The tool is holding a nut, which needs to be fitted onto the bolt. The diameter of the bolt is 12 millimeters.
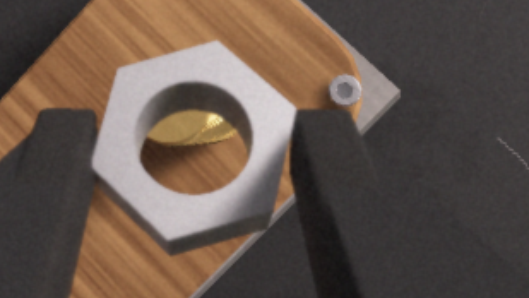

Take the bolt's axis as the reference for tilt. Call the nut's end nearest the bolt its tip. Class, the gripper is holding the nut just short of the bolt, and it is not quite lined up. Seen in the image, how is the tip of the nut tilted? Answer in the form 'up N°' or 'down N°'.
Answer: down 16.6°
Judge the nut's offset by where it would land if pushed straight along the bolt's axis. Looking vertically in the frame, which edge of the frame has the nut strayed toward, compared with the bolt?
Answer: The bottom edge
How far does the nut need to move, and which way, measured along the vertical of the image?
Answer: 8 mm toward the top
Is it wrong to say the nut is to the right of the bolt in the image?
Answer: No
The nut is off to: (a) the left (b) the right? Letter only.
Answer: b
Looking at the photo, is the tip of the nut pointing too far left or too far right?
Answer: It's pointing too far left.
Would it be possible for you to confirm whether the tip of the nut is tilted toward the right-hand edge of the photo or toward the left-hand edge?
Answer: It is tilted toward the left-hand edge.
